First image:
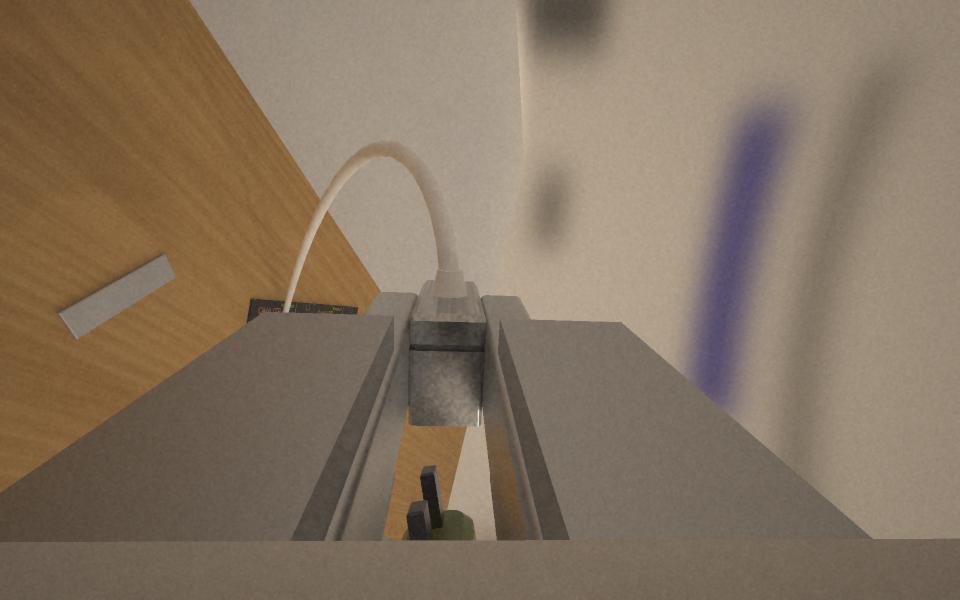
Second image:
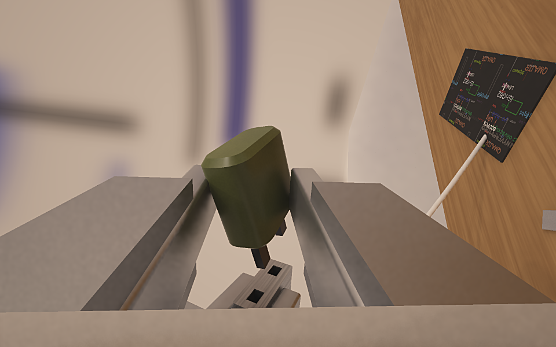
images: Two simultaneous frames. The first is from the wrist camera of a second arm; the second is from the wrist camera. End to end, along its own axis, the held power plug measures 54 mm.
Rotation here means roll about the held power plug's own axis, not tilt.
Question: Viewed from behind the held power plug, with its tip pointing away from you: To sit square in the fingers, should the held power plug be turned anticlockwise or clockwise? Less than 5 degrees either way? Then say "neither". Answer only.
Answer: anticlockwise
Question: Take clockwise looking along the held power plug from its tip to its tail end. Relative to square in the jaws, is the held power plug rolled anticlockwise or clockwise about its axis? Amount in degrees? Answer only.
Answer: 26 degrees anticlockwise
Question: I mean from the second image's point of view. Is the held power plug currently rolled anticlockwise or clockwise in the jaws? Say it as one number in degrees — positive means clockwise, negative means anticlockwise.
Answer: 26
